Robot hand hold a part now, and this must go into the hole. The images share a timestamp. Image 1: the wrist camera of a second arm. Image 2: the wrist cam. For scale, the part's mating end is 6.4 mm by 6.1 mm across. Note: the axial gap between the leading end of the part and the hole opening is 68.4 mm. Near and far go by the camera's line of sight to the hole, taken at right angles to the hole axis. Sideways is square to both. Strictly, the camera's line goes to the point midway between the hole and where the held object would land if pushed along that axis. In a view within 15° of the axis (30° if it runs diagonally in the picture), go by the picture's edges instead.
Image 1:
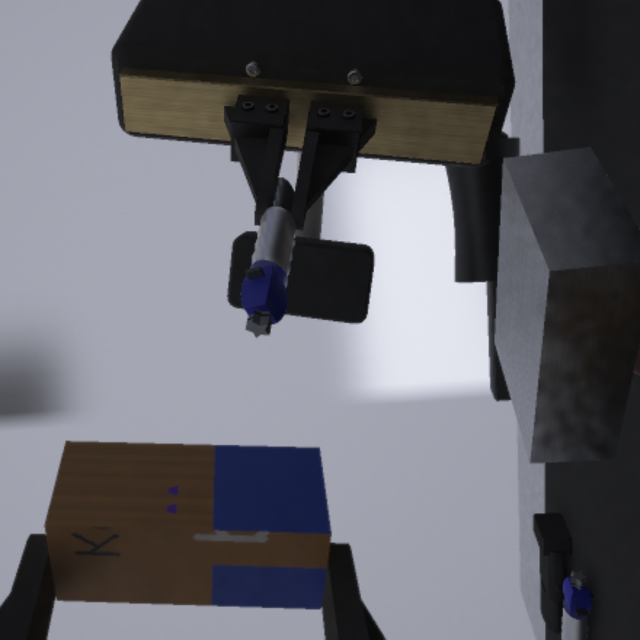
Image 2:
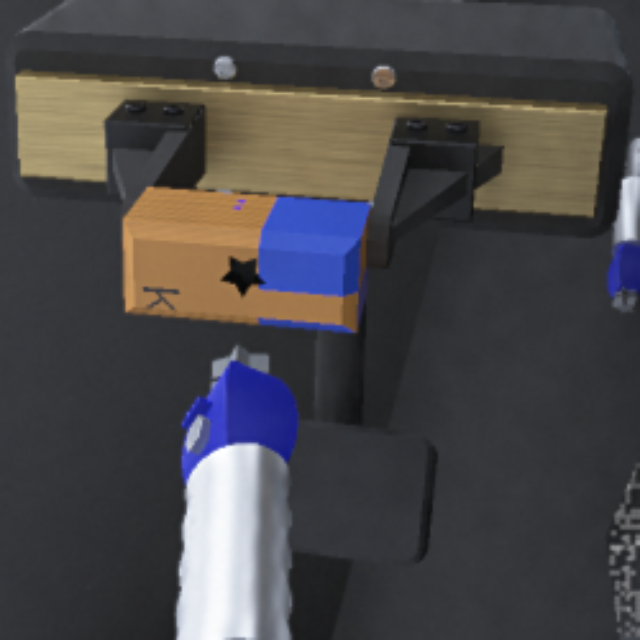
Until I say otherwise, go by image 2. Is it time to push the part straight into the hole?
Not yet. Tilt the part's rear end 13° left and 8° toward the camera, pivoting on its tip. Twist it 28° counterclockwise, as seen from its rear end. Move the part 5.0 mm left and 22.0 mm away from the camera. Then guide it straight in.
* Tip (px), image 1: [258, 330]
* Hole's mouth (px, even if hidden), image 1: [199, 477]
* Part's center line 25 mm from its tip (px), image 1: [270, 264]
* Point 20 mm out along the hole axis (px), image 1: [202, 398]
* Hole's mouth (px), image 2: [242, 275]
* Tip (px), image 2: [242, 364]
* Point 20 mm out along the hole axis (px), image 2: [218, 325]
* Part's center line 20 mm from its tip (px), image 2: [237, 488]
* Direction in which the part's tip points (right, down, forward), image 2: [0.02, -0.56, 0.83]
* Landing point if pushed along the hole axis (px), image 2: [322, 174]
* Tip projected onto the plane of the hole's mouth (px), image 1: [269, 552]
